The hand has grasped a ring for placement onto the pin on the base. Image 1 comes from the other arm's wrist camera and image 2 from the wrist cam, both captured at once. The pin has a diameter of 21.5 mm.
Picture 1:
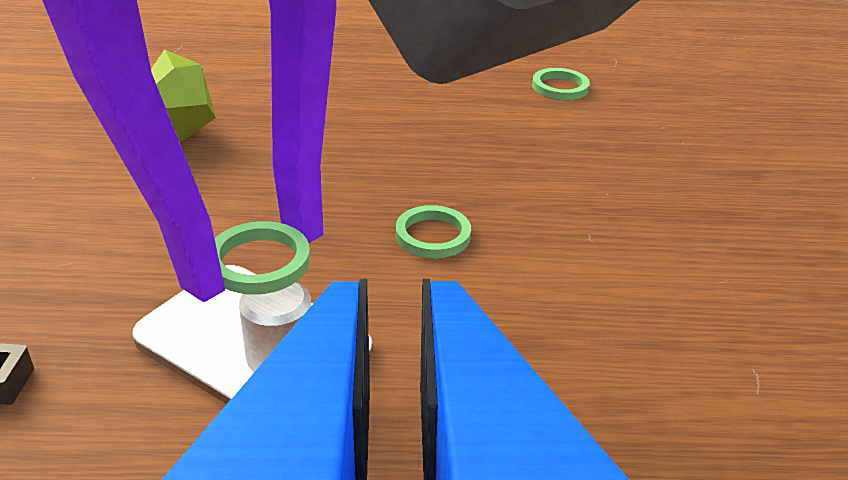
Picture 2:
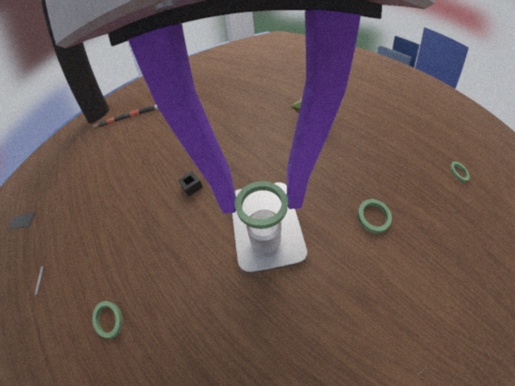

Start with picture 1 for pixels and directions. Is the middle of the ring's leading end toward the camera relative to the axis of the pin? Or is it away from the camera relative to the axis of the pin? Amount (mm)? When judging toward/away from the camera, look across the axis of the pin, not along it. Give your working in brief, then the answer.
Picture 1: leading end at x=259, y=262, pin at x=274, y=296
Picture 2: leading end at x=261, y=206, pin at x=263, y=222
Let g be the gap along the axis, d the offset away from picture 1's camera, and s the offset to the right in picture 1
s ≈ -3.4 mm
In picture 1 it looks 10.3 mm out along the axis: 0.76 g + 0.65 d + 0.01 s = 10.3
In picture 2 it looks 0.0 mm across the axis (right is positive): 0.63 d + 0.77 s = 0.0
Solving: g = 10.0 mm, d = 4.2 mm
=> Away, 4.2 mm

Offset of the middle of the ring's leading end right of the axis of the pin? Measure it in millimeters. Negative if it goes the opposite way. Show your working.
Leading end at x=259, y=262, pin at x=274, y=296
Gap along the axis ≈ 10.0 mm
Pushed straight on, it lands at x=262, y=288
Its miss has a component of 11.4 px left
Scale that way ≈ 3.38 px/mm
Offset = 11.4 / 3.38 = 3.4 mm
=> -3.4
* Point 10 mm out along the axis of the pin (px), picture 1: x=272, y=270
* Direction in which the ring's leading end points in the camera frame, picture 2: [0.08, 0.62, 0.78]
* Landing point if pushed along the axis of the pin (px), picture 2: x=262, y=215
